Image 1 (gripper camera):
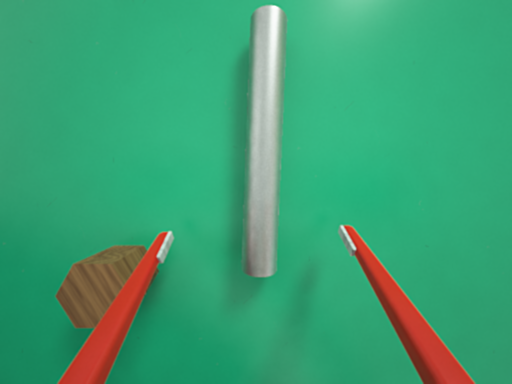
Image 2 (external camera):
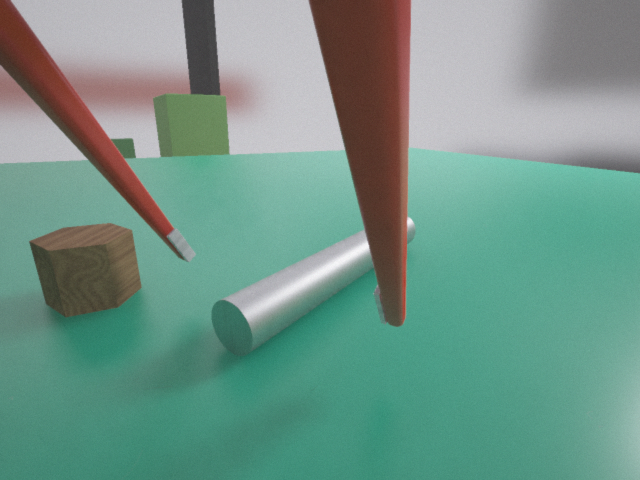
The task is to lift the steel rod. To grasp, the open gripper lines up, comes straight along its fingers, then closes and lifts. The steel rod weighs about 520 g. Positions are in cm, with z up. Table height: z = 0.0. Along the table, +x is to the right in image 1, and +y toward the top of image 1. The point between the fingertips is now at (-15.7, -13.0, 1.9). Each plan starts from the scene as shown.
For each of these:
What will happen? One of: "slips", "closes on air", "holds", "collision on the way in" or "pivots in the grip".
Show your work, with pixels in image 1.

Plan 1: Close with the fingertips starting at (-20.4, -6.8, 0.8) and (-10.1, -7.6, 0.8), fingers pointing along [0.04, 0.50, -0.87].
Open fingertips: (185, 134) and (340, 147)
Their height above the table: 0.8 cm
Way in: clear.
The fingers overlap it by 1.9 cm from their tips.
Width at the pads: 2.2 cm
Once gripped, the pads press on it head-on.
Weight: about 520 g
Center of mass: (263, 148)
The pads can hold that.
Answer: holds

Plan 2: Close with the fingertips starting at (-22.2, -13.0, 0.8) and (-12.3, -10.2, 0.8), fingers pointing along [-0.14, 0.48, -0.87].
Open fingertips: (159, 228) and (306, 186)
Their height above the table: 0.8 cm
Way in: clear.
The fingers overlap it by 1.9 cm from their tips.
Width at the pads: 2.7 cm
Once gripped, the pads press on it about 25° from head-on.
Weight: about 520 g
Center of mass: (263, 148)
That's more twist than the pads can resist.
Answer: pivots in the grip

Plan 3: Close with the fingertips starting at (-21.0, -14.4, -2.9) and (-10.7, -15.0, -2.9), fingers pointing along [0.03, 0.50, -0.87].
Open fingertips: (194, 234) and (313, 241)
Their height above the table: -2.9 cm
Way in: a finger hits the table at (323, 278).
Answer: collision on the way in

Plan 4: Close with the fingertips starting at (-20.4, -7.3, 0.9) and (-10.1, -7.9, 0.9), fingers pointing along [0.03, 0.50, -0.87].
Open fingertips: (185, 142) and (340, 152)
Their height above the table: 0.9 cm
Way in: clear.
The fingers overlap it by 1.8 cm from their tips.
Width at the pads: 2.2 cm
Once gripped, the pads press on it head-on.
Weight: about 520 g
Center of mass: (263, 148)
The pads can hold that.
Answer: holds

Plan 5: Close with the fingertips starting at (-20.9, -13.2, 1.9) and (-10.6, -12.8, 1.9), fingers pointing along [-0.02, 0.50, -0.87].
Open fingertips: (173, 234) and (338, 228)
Their height above the table: 1.9 cm
Way in: clear.
The fingers overlap it by 0.6 cm from their tips.
They meet a corner or a slope.
That's too steep for friction to hold.
Answer: slips

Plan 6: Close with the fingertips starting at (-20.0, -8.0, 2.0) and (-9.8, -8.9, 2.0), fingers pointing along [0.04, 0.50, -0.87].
Open fingertips: (184, 150) and (353, 165)
Their height above the table: 2.0 cm
Way in: clear.
The fingers overlap it by 0.5 cm from their tips.
They meet a corner or a slope.
That's too steep for friction to hold.
Answer: slips

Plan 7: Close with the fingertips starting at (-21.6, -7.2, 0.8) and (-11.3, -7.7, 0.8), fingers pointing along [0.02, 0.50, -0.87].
Open fingertips: (167, 141) and (322, 149)
Their height above the table: 0.8 cm
Way in: clear.
The fingers overlap it by 1.9 cm from their tips.
Width at the pads: 2.2 cm
Once gripped, the pads press on it head-on.
Weight: about 520 g
Center of mass: (263, 148)
The pads can hold that.
Answer: holds
